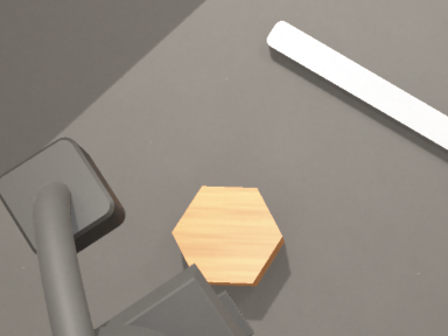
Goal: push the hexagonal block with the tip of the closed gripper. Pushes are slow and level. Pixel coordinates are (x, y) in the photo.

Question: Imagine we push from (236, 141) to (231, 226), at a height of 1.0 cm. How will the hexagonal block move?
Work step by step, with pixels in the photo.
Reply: In the photo, it goes mostly down.
The center of mass is at (229, 237).
The push's line passes through the center of mass.
Pushing down, through the center of mass, slides it with almost no turn.
Answer: It slides along with almost no turn.
